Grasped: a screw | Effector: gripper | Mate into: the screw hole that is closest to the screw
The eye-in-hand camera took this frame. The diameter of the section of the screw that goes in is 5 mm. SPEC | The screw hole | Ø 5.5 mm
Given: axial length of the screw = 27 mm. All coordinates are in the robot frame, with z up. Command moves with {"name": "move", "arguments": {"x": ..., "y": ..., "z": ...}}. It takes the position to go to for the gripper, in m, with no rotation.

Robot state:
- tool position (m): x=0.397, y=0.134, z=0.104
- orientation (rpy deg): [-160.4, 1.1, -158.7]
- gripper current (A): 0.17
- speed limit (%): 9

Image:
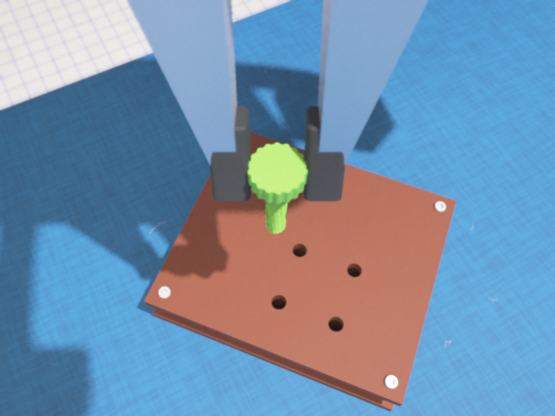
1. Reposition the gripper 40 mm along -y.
{"name": "move", "arguments": {"x": 0.397, "y": 0.094, "z": 0.104}}
